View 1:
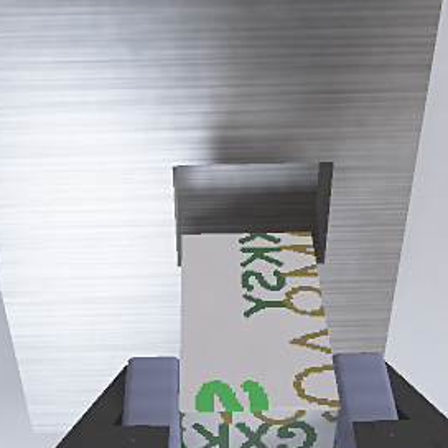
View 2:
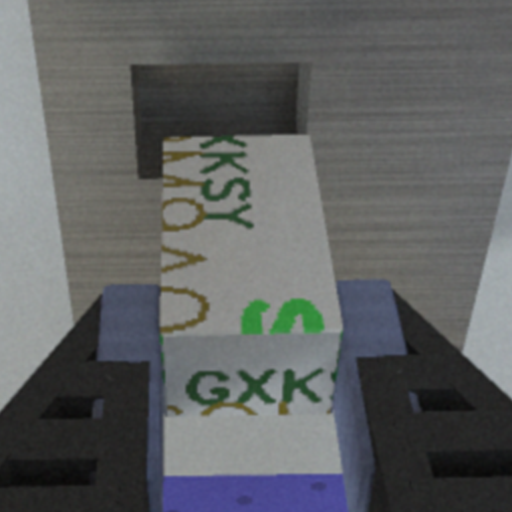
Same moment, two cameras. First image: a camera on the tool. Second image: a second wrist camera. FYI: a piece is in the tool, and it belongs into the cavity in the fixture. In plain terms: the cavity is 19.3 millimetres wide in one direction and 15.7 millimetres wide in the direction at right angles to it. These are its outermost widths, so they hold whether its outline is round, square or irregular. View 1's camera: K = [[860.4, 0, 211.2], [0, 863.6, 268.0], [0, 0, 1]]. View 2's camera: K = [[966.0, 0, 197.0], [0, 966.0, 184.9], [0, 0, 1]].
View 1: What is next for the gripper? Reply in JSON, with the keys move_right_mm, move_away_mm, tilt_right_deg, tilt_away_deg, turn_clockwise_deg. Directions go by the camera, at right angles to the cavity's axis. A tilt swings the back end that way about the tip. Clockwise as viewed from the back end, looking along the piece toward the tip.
{"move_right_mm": 1.3, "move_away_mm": -0.2, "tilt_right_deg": 0, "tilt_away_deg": 0, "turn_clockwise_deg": 0}
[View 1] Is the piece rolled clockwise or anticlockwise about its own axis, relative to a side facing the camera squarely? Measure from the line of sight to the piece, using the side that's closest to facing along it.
clockwise
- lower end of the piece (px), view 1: x=245, y=269
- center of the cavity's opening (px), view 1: x=252, y=217
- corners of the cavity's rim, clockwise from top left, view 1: x=172, y=165, x=333, y=162, x=324, y=263, x=177, y=267
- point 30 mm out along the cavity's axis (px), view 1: x=269, y=399
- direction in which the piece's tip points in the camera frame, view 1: [-0.01, -0.64, 0.77]
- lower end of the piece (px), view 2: x=235, y=177
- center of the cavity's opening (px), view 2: x=221, y=123
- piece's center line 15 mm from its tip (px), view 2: x=243, y=281
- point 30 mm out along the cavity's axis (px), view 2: x=230, y=327
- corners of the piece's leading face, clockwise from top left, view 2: x=163, y=136, x=309, y=133, x=303, y=215, x=167, y=217
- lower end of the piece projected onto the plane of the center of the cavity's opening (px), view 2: x=232, y=121
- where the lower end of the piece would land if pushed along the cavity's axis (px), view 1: x=241, y=219
